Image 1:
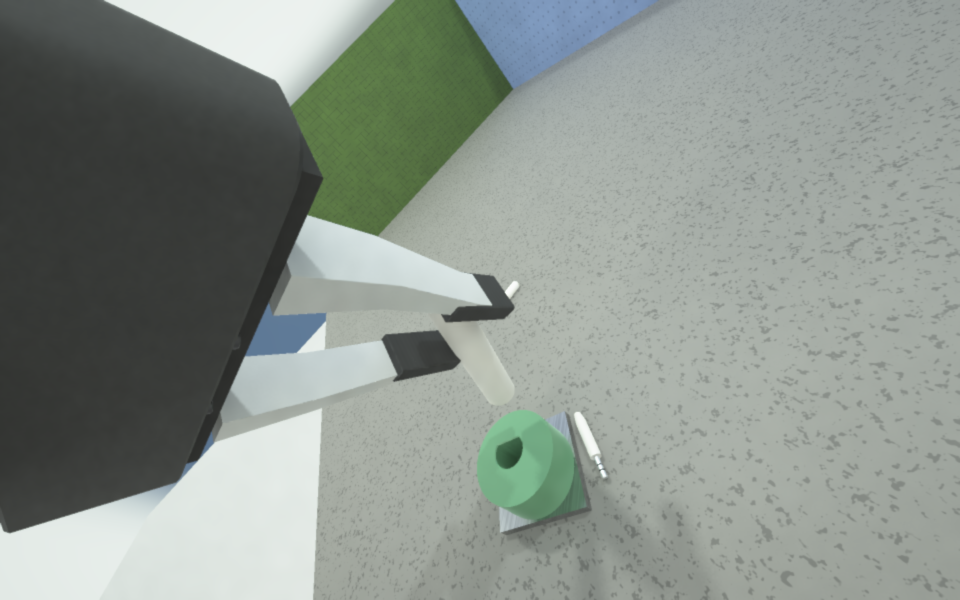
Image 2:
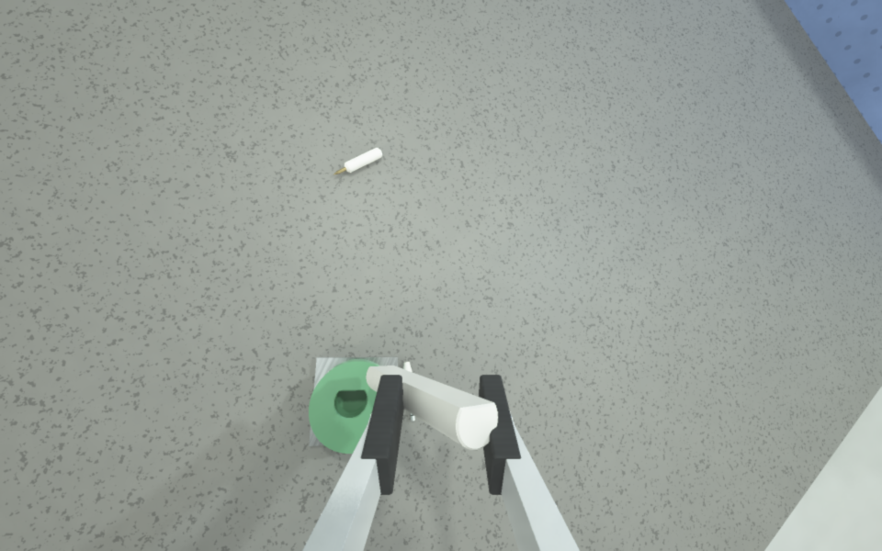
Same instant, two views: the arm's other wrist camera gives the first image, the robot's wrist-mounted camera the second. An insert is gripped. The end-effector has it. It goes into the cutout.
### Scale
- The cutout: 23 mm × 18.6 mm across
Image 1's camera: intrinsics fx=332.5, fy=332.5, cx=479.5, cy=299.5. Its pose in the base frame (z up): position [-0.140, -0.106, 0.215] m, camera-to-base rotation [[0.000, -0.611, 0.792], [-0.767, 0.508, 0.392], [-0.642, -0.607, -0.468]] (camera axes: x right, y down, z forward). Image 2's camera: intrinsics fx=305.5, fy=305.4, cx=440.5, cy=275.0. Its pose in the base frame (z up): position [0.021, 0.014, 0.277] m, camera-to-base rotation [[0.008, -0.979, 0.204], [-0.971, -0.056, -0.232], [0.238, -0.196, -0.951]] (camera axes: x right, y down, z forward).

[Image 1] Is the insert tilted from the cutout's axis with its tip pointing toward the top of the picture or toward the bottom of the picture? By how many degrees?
11° down
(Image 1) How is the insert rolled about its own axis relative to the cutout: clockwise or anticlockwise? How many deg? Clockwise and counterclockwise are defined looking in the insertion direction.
0°
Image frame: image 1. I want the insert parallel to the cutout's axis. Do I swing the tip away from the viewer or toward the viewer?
Toward
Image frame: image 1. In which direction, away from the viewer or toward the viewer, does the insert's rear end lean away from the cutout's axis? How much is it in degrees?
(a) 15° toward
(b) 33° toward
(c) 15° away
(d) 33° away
a
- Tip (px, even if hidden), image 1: (500, 392)
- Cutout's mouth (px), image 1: (508, 450)
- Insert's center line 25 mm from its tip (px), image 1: (487, 371)
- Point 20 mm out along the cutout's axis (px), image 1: (490, 438)
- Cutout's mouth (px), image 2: (351, 401)
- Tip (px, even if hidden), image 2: (380, 374)
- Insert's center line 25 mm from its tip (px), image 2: (396, 382)
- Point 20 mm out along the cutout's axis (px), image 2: (349, 407)
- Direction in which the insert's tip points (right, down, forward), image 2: [-0.53, 0.10, 0.84]
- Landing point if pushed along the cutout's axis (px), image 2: (378, 370)
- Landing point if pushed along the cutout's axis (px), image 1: (527, 413)
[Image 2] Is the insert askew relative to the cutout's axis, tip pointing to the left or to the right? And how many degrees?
18° left
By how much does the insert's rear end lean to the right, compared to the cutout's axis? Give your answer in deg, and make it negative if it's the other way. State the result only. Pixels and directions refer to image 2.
18
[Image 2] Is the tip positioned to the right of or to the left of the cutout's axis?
Right
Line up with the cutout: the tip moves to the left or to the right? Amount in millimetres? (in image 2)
19 mm left
